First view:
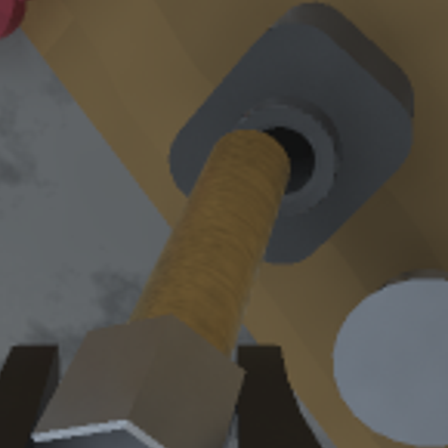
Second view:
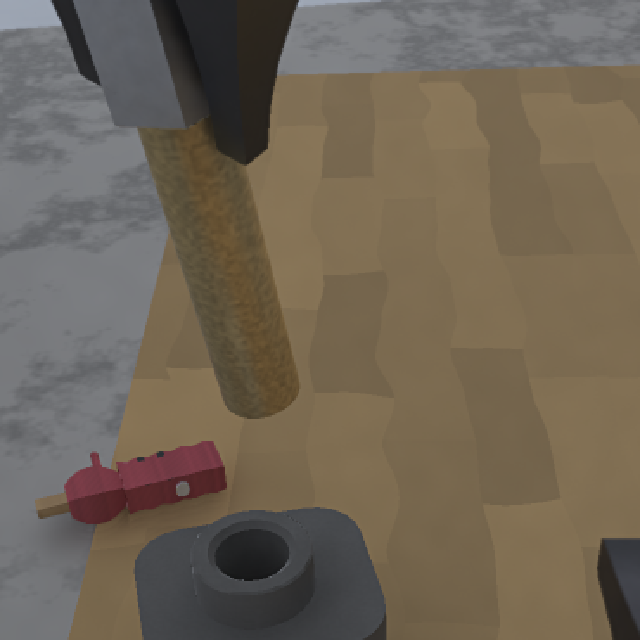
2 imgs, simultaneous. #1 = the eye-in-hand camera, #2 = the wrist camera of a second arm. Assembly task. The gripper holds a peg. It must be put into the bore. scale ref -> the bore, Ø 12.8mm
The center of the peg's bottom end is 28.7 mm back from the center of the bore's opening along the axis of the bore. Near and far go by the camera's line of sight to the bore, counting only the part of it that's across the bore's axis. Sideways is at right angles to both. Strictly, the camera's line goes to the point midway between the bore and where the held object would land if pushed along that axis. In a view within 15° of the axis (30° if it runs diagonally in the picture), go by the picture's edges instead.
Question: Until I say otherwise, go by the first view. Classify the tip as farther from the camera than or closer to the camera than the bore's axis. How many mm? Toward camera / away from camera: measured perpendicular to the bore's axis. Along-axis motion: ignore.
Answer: closer, 5.9 mm
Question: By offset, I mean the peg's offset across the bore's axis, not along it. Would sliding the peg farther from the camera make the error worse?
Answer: No
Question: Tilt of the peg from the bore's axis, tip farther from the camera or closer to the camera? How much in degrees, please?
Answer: closer, 9.7°
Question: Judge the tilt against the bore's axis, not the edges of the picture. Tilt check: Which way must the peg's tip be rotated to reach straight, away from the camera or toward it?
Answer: The tip must be rotated 9.7° away from the camera.
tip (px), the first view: (249, 167)
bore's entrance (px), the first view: (279, 162)
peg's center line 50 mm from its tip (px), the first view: (167, 369)
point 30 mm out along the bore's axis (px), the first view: (253, 214)
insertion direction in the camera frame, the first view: [0.20, -0.38, 0.90]
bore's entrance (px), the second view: (251, 549)
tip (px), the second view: (261, 390)
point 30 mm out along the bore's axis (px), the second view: (236, 408)
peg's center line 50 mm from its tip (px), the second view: (182, 109)
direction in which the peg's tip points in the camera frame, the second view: [0.15, 0.67, 0.73]
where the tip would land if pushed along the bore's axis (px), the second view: (273, 524)
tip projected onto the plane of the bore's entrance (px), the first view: (275, 124)
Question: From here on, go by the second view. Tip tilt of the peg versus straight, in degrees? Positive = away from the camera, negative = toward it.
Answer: +7.0°
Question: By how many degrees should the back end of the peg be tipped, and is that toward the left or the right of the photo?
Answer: 7.8°, toward the right.
